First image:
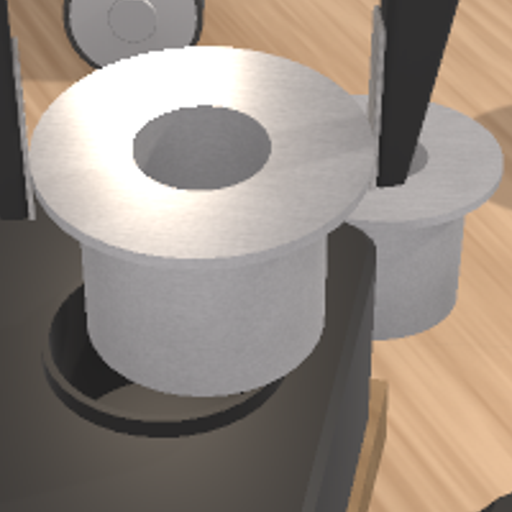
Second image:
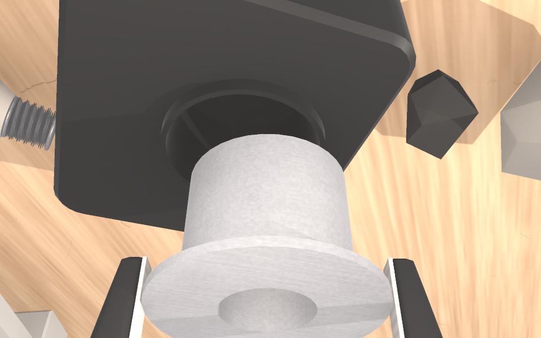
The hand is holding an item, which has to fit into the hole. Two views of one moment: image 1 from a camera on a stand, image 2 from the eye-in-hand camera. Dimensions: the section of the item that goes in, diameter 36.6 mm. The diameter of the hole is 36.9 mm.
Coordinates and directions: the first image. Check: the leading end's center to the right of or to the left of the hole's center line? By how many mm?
6.3 mm right
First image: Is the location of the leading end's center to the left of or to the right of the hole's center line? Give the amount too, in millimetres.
6.3 mm right
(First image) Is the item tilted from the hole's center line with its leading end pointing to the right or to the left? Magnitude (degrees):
0°
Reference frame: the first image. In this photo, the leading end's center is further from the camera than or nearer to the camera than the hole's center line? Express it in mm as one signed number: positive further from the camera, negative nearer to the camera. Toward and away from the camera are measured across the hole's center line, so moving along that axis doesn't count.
-4.0
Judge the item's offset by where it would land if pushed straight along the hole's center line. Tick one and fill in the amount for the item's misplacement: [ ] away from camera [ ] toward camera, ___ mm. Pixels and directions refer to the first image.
Toward camera, 4.0 mm
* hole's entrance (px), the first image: [165, 334]
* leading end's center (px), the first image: [205, 314]
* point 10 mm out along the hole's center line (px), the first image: [163, 285]
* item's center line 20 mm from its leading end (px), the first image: [202, 211]
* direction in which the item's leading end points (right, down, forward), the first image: [0.04, 0.66, 0.75]
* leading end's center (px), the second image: [267, 187]
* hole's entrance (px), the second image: [243, 151]
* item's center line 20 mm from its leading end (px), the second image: [267, 261]
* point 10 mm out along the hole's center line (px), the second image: [241, 184]
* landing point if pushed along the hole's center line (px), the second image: [268, 164]
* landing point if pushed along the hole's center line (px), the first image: [206, 349]
